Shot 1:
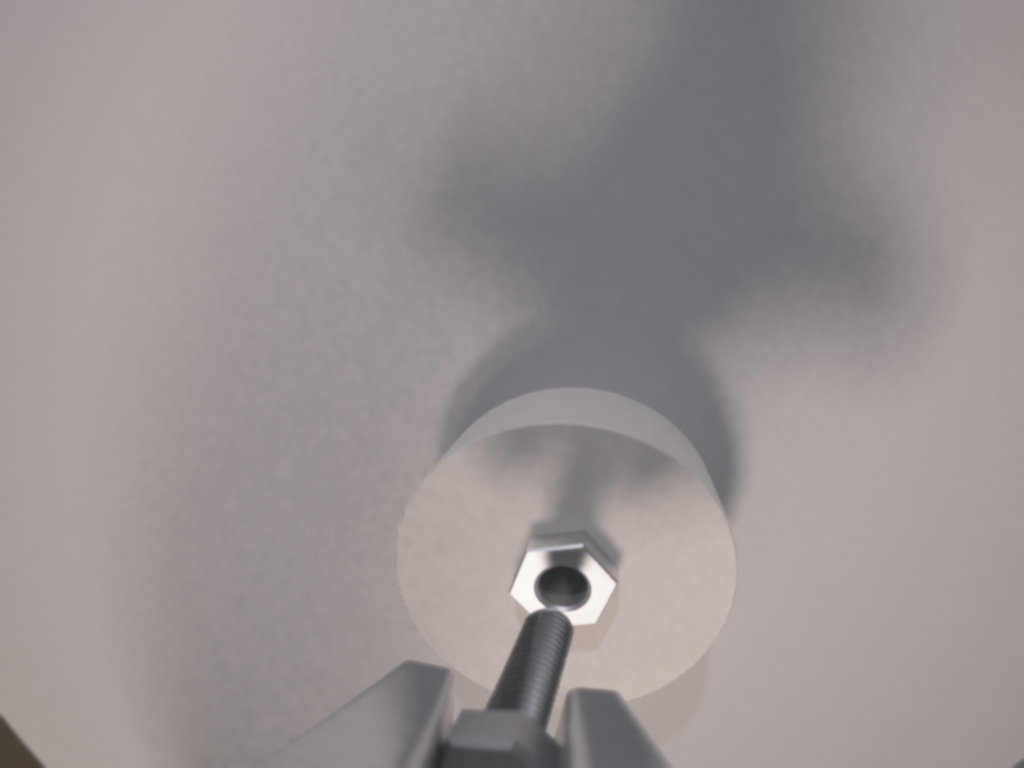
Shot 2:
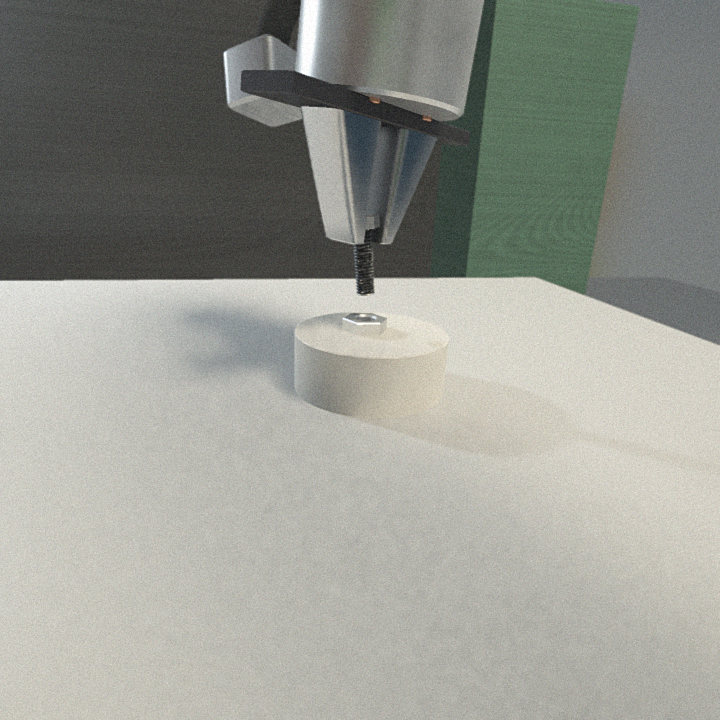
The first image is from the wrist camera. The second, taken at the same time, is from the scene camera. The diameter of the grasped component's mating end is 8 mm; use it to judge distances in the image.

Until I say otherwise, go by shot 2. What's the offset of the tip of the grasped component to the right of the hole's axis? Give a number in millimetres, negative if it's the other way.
-0.2
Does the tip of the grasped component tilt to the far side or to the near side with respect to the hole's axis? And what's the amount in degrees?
Far side, 1 deg
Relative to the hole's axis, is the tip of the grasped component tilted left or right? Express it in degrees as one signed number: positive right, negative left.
6
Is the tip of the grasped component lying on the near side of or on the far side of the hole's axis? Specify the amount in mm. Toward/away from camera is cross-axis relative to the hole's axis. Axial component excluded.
Near side, 1.0 mm
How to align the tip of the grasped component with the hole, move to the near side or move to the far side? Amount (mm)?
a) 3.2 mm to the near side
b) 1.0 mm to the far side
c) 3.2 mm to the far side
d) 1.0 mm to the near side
b
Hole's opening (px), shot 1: (562, 589)
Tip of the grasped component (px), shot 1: (549, 627)
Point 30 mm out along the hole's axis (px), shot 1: (537, 718)
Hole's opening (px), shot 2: (365, 317)
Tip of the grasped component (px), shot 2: (365, 293)
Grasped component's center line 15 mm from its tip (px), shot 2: (363, 257)
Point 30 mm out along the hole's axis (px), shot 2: (368, 245)
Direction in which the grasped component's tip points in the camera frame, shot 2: [0.06, 0.93, 0.36]
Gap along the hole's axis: 10.5 mm
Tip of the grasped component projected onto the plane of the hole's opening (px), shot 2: (364, 318)
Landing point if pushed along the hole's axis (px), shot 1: (556, 590)
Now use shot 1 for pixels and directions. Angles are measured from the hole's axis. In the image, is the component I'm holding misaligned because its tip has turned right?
Yes
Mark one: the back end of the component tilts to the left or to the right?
left
